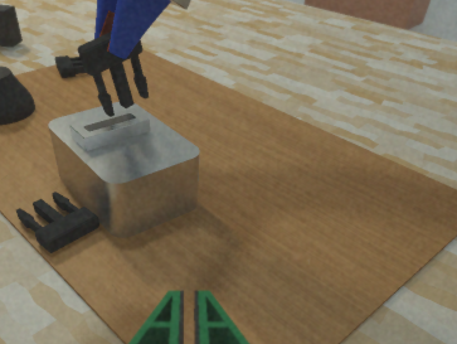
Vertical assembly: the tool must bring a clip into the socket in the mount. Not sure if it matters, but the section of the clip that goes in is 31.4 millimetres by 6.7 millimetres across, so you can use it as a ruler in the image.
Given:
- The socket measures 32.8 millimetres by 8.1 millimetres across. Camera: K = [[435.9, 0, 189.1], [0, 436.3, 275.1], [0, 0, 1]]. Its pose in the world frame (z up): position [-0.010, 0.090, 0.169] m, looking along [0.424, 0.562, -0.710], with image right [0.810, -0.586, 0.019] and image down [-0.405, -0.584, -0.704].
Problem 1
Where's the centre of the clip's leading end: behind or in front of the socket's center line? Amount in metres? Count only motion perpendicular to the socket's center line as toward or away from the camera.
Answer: behind, 0.0082 m
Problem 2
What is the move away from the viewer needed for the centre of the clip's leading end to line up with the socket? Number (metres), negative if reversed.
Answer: -0.0082
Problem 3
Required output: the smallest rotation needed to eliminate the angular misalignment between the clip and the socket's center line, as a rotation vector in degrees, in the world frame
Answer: [2, 11, 0]
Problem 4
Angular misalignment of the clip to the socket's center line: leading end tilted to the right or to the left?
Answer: right
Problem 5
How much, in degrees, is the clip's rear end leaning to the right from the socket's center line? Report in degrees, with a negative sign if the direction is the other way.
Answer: -11.3
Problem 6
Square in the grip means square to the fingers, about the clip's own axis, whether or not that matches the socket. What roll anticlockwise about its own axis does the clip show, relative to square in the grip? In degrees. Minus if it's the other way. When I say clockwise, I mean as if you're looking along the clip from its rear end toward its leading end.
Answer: 0.2
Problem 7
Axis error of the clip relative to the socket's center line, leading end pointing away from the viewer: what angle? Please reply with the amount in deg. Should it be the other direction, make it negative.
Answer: 3.0
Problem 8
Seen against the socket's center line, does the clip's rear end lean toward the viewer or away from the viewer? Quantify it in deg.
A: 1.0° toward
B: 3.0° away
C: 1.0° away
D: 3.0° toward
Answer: D
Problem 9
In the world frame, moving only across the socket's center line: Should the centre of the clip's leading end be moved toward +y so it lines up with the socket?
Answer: no
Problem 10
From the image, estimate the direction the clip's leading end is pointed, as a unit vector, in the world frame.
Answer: [0.20, -0.04, -0.98]
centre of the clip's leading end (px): [127, 105]
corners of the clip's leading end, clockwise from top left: [105, 113], [143, 93], [149, 97], [110, 117]
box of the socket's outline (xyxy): [82, 112, 137, 131]
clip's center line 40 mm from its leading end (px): [107, 36]
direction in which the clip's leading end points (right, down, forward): [0.17, 0.63, 0.76]
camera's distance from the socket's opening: 28.4 cm
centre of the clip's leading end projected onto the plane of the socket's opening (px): [128, 115]
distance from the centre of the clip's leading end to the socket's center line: 0.0140 m
